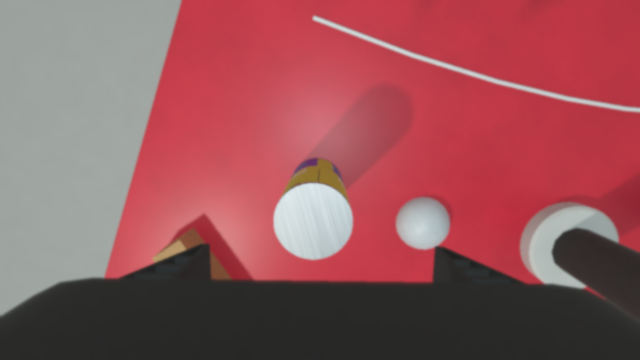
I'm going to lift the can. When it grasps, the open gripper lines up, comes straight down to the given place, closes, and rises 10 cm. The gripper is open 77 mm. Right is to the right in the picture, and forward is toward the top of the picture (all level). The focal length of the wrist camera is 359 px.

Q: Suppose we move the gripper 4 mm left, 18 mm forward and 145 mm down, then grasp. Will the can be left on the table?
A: Yes
